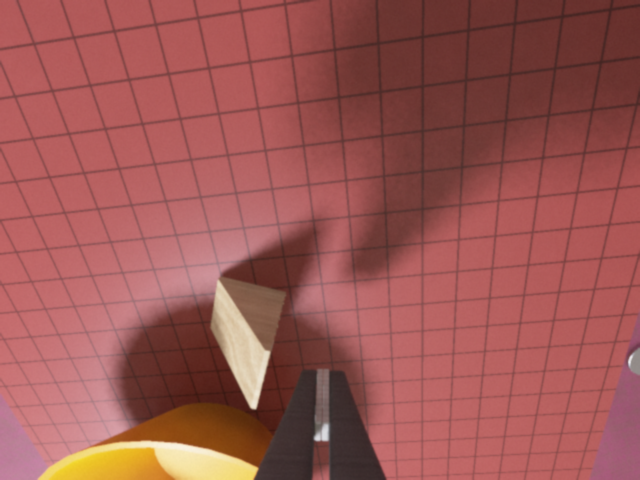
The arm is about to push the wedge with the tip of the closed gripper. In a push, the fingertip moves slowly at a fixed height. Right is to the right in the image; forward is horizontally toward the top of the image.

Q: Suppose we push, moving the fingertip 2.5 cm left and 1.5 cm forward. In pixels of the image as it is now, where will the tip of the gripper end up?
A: [264, 347]

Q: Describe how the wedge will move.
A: It slides, and turns counterclockwise by about 25° (seen from above).
